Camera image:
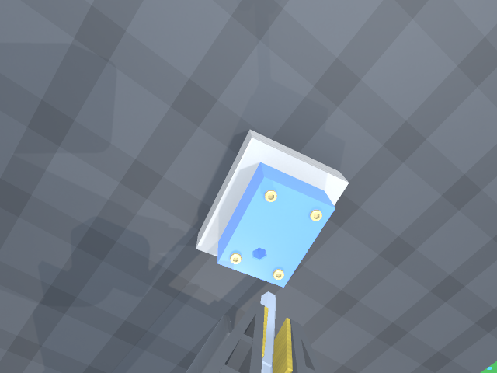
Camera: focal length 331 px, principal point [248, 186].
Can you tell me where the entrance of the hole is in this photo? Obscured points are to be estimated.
[259, 254]

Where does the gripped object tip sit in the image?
[268, 298]

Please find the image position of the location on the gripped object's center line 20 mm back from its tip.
[265, 331]

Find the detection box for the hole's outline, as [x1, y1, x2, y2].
[253, 248, 265, 259]

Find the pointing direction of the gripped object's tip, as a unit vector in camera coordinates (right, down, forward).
[0.10, -0.11, 0.99]

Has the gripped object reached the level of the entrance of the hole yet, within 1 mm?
No

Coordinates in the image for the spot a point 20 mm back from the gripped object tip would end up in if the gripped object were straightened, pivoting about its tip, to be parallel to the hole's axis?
[276, 351]

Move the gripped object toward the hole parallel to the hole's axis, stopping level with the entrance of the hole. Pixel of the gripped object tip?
[261, 254]

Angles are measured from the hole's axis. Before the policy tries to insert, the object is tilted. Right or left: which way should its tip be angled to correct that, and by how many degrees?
Left, 6 degrees

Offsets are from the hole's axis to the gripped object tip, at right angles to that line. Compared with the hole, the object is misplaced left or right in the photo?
Right

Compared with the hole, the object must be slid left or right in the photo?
Left

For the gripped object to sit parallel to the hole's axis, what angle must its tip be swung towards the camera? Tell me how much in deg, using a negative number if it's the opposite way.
+19

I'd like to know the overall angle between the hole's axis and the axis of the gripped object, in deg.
20
